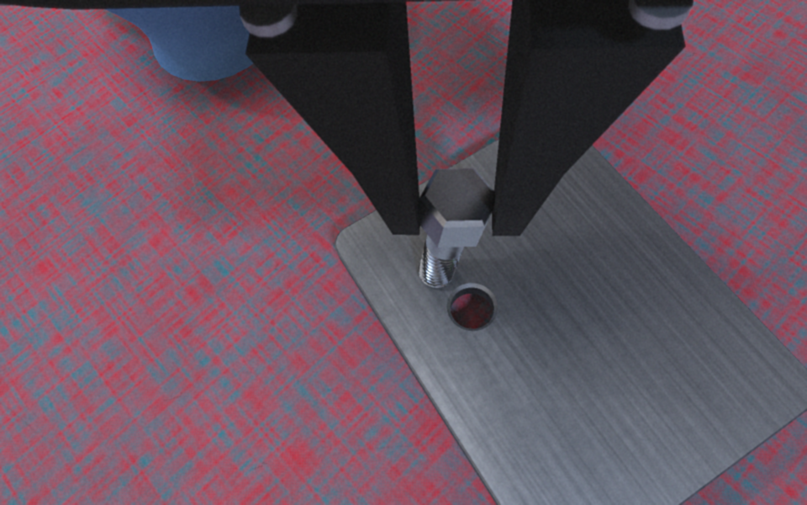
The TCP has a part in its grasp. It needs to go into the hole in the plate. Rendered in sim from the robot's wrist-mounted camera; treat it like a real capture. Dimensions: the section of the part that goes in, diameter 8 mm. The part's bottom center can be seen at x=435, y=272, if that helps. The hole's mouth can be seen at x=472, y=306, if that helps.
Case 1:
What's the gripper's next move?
Tilt the part's rear end 9.4 degrees to the left and 4.1 degrees toward the viewer, pivoting on its bottom. Shift the part 8.1 mm to the right and 7.6 mm toward the viewer. Then slide it straight in.
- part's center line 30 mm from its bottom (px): x=459, y=196
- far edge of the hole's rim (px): x=472, y=286
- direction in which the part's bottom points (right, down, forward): [-0.09, 0.48, 0.87]
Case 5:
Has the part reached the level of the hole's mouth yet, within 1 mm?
yes
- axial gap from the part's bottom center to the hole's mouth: 0.8 mm
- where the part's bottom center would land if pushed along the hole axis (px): x=435, y=273
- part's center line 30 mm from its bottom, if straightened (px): x=431, y=205
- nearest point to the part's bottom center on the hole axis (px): x=472, y=305
